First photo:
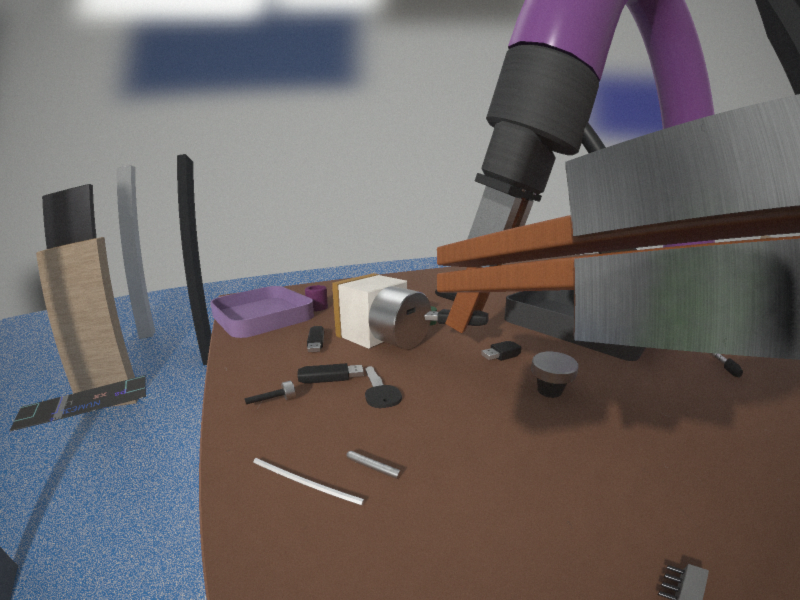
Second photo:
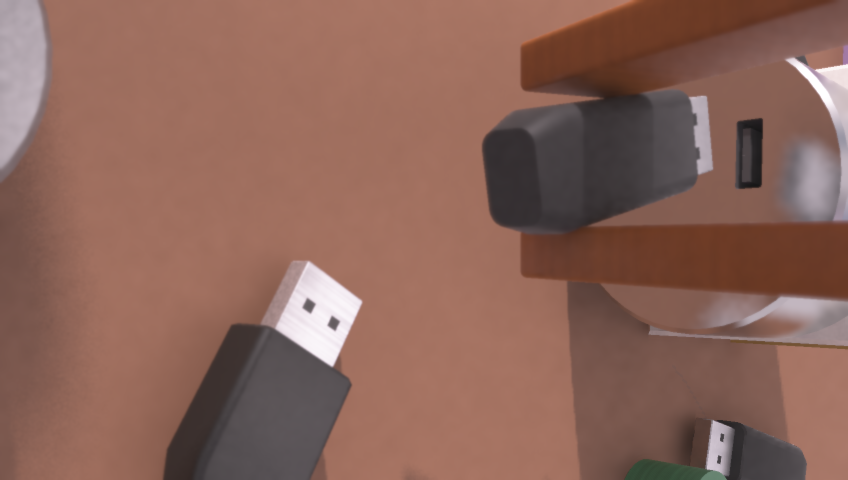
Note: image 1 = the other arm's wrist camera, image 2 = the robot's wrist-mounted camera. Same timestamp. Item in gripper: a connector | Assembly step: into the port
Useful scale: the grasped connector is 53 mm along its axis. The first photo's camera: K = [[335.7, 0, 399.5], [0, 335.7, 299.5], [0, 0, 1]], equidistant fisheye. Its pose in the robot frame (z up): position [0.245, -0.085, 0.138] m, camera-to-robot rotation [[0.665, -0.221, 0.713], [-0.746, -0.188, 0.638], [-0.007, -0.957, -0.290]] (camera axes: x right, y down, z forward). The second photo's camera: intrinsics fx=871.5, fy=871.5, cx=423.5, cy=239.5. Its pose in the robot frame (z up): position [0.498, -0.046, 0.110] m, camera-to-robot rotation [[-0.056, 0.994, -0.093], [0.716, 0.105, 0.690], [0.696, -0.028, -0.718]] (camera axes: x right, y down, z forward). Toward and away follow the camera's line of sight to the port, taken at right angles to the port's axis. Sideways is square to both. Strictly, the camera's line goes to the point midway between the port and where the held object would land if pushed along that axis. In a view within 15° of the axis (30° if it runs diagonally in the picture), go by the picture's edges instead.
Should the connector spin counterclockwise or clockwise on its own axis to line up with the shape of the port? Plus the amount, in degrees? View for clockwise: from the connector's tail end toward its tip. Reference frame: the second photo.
1.3° counterclockwise

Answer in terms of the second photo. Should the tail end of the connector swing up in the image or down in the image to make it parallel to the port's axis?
up

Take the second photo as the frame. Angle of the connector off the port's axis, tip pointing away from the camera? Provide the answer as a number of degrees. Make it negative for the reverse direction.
+11.8
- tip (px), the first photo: [427, 315]
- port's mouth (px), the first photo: [410, 311]
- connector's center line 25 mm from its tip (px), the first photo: [454, 317]
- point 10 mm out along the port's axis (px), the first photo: [419, 313]
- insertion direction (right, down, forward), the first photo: [-0.75, -0.19, 0.64]
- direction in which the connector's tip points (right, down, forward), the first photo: [-0.90, -0.03, 0.43]
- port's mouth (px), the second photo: [749, 153]
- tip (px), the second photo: [697, 134]
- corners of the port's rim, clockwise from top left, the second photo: [736, 121], [763, 117], [761, 187], [735, 189]
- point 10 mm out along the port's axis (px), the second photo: [721, 143]
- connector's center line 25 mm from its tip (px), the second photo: [624, 151]
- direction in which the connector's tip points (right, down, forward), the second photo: [0.64, -0.19, 0.75]
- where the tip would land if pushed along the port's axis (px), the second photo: [749, 153]
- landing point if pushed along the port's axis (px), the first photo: [411, 311]

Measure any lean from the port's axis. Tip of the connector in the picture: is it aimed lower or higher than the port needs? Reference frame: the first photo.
lower

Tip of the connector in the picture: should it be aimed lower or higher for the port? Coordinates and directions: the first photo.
higher
